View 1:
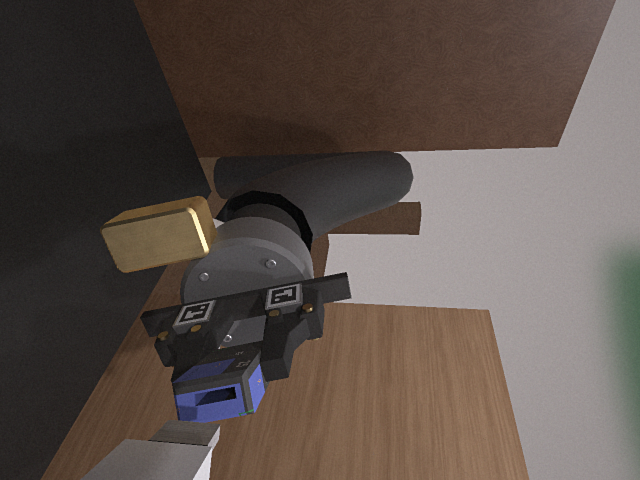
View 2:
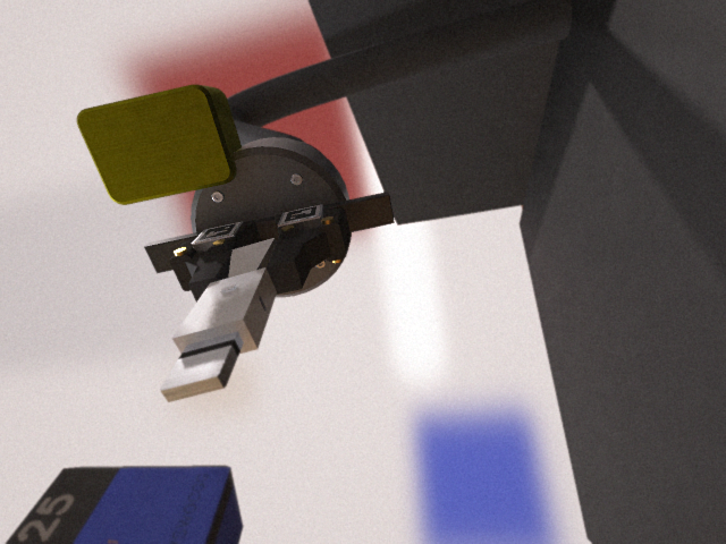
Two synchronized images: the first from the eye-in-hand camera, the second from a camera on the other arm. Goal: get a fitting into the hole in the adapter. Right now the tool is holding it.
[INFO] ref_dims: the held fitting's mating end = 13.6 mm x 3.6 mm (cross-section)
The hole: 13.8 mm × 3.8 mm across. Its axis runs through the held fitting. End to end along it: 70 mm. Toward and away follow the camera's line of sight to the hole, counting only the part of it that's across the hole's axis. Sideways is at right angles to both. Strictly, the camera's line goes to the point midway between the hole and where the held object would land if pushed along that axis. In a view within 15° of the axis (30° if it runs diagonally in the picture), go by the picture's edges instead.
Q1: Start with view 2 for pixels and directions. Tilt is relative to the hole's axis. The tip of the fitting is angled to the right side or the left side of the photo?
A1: It is angled to the right side.
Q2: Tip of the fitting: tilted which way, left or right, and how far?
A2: 2° to the right
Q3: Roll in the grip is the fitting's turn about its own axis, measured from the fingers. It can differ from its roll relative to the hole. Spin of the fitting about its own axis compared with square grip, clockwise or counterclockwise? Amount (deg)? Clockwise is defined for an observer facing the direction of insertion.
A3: clockwise, 5 deg
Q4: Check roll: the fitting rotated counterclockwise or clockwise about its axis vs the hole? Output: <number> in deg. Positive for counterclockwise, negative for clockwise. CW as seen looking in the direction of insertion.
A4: -16
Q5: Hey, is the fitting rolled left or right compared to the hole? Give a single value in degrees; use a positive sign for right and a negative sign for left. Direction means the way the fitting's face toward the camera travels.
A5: -16
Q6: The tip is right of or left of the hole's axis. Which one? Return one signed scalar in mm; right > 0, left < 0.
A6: -1.9
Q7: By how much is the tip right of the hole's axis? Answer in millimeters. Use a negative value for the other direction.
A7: -1.9
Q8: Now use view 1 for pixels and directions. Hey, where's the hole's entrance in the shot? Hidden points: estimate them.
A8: [214, 396]
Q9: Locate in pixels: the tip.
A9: [194, 428]
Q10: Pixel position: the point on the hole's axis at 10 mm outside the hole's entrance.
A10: [203, 410]
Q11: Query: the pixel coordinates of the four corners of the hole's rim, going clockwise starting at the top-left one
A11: [193, 394], [234, 386], [236, 398], [195, 406]
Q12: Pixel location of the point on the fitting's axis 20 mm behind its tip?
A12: [157, 476]
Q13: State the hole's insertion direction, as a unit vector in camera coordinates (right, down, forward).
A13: [0.03, 0.05, 1.00]
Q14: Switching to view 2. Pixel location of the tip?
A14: [192, 389]
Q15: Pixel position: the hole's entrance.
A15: [152, 486]
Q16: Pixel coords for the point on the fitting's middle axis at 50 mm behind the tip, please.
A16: [246, 282]
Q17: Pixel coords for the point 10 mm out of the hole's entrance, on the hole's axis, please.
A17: [178, 436]
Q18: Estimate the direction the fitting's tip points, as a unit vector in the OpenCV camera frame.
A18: [0.03, 0.43, -0.90]
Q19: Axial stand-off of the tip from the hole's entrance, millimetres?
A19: 22.2 mm
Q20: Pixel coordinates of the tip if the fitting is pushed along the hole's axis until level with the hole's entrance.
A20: [139, 485]
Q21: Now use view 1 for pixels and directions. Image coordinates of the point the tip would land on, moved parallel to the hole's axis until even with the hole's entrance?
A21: [221, 394]
